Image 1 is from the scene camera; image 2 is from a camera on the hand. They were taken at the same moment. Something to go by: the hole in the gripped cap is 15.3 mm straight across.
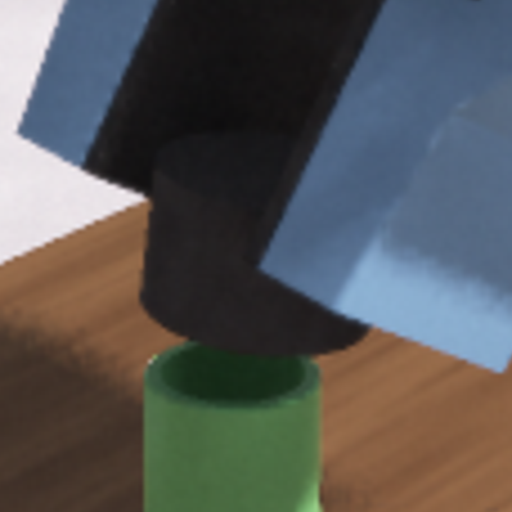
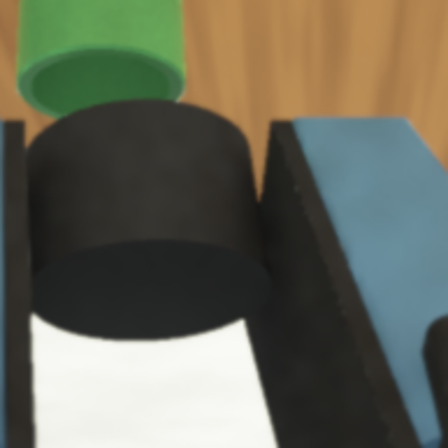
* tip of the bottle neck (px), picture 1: (233, 371)
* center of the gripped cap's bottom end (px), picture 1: (255, 312)
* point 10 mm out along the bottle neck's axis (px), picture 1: (233, 258)
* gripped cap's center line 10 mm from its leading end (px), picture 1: (271, 195)
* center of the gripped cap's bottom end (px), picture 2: (135, 159)
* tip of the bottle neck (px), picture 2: (100, 89)
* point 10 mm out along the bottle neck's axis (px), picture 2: (100, 198)
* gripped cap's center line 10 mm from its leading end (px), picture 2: (145, 271)
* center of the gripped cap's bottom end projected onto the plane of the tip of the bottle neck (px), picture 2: (134, 91)
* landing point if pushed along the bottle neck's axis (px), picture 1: (254, 383)

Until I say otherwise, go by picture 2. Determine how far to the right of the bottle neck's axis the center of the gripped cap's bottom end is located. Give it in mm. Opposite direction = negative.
2.9

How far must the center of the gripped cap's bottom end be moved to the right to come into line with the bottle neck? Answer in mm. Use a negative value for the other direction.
-2.9

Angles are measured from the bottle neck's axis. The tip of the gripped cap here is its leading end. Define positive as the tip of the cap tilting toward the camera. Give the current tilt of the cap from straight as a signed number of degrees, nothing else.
-6

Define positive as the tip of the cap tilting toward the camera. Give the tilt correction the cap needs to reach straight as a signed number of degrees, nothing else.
6

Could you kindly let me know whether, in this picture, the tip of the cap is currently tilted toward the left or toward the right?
The tip is tilted toward the left.

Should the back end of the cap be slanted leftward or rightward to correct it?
It should be slanted leftward.

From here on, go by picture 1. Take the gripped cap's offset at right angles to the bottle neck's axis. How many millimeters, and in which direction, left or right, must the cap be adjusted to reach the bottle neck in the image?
1.8 mm, left
